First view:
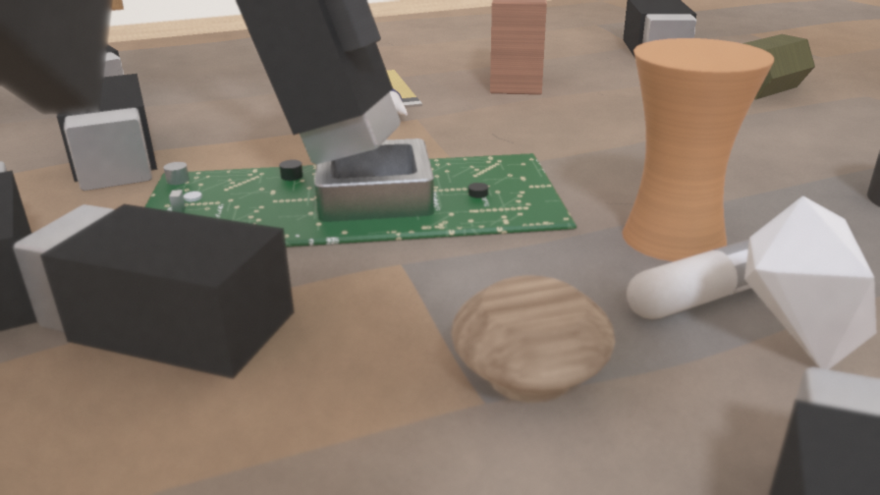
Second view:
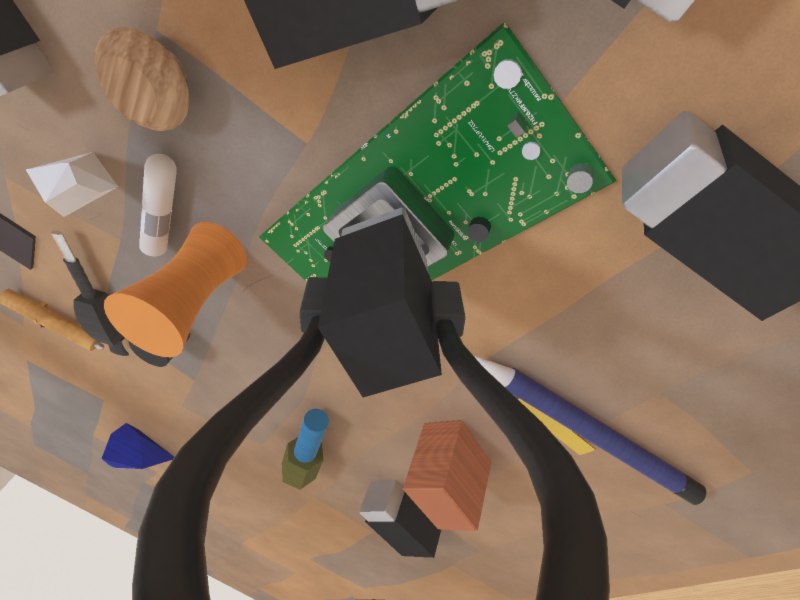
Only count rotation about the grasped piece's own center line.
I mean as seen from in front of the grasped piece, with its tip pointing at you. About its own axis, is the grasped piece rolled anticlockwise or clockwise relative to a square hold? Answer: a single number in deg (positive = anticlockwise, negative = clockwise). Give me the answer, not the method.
-24.2

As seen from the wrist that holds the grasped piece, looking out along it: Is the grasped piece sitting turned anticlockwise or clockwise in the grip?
anticlockwise

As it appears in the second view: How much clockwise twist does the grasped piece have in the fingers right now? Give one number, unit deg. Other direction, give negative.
-24.2

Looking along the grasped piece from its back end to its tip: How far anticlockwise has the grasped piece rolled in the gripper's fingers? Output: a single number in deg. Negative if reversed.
24.2
